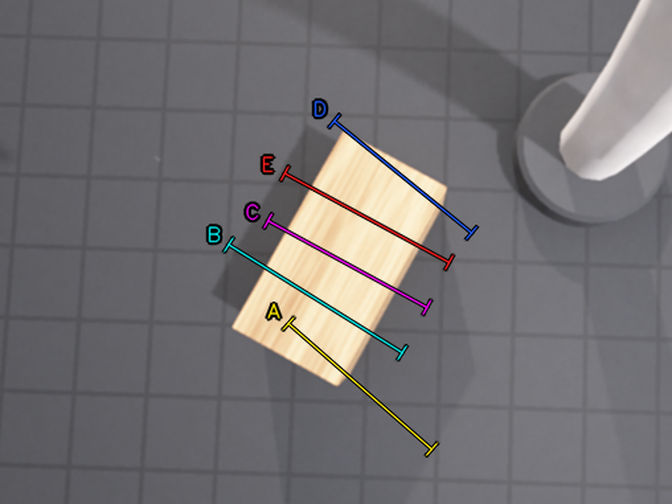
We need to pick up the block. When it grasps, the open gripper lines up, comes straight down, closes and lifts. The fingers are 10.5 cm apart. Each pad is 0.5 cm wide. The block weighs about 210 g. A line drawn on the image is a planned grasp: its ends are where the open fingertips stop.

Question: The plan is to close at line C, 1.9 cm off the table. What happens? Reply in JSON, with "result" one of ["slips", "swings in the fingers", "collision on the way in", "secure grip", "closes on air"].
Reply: {"result": "secure grip"}
